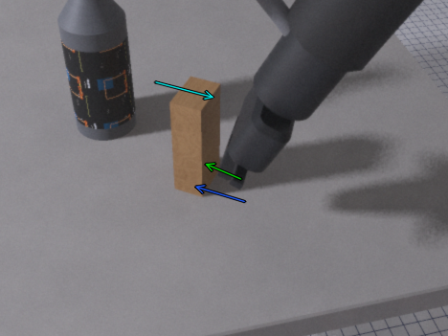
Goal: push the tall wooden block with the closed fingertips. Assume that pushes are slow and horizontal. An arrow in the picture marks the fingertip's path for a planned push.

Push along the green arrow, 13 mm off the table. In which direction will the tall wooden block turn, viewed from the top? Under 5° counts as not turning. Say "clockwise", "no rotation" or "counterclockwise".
counterclockwise
